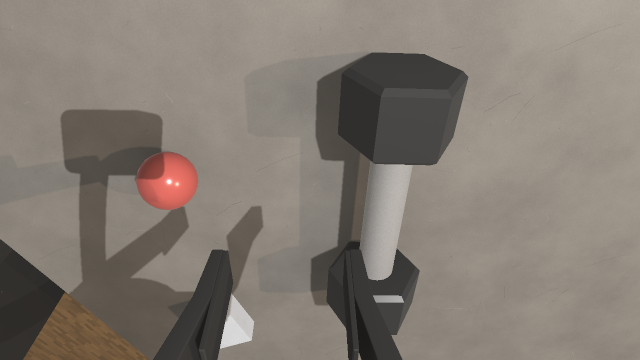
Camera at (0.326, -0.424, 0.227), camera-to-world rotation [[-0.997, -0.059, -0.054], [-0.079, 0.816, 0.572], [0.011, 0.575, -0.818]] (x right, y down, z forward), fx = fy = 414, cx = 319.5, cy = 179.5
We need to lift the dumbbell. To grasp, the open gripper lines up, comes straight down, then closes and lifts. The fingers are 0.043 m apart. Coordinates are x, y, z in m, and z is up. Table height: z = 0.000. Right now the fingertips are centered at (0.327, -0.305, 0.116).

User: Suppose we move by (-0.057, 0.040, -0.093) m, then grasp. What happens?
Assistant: It's held firmly, and lifts cleanly.

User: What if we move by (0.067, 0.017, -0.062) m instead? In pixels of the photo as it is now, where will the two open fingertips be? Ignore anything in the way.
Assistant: (121, 194) and (204, 194)

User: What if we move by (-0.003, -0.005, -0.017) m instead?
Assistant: (245, 226) and (350, 226)

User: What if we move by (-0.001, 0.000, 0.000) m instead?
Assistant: (234, 266) and (347, 266)

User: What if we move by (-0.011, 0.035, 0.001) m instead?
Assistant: (260, 325) and (360, 325)
